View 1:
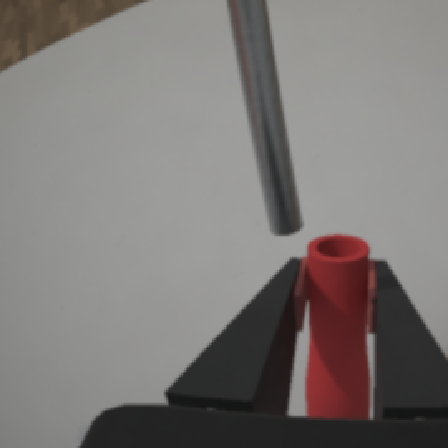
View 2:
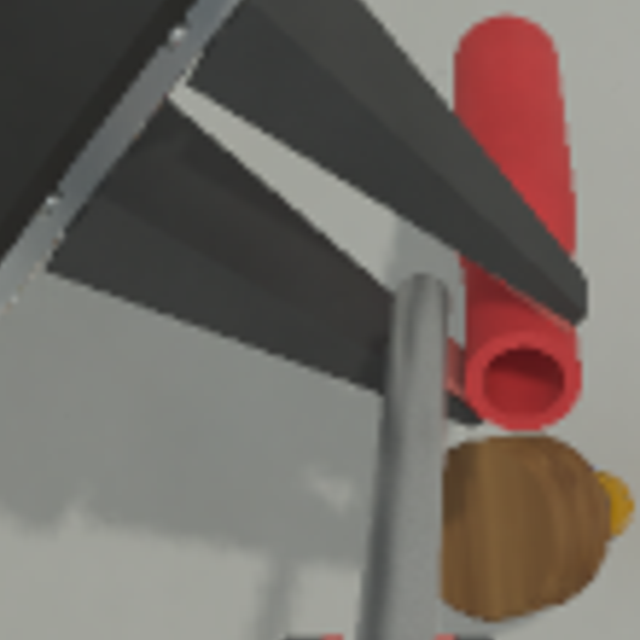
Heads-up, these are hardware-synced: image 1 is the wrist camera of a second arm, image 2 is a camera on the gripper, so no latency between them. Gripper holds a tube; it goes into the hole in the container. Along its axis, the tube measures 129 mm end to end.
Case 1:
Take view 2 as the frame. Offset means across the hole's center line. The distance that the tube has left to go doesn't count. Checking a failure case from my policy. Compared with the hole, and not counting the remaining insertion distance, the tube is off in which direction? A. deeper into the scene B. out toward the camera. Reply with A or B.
B
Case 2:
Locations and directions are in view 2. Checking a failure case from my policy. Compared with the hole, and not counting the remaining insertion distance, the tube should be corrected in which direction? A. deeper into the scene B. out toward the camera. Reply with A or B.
A
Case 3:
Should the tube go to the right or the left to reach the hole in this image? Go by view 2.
The right
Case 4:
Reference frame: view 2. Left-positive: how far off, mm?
15.2 mm
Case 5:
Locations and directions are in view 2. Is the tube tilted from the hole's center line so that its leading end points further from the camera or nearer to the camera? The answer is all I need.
further
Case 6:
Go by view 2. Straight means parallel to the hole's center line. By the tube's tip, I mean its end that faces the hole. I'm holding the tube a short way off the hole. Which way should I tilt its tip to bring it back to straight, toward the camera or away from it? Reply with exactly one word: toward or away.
toward
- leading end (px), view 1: (286,227)
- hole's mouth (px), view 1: (338,247)
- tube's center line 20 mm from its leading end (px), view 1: (271,147)
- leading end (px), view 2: (422,299)
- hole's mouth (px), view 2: (523,382)
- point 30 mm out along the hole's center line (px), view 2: (529,492)
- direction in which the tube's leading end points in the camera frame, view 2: [-0.02, -0.46, 0.89]
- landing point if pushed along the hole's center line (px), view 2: (424,237)
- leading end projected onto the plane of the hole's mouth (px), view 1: (289,295)
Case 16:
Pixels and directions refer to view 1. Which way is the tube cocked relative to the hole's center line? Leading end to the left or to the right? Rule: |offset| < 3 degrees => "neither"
right
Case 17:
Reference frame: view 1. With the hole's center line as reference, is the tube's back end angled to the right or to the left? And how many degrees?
7.7 degrees left
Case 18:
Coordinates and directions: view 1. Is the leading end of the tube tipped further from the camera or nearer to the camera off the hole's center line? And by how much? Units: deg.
5.6 degrees further
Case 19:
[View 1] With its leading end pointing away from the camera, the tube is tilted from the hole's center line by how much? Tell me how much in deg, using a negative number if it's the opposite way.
5.6
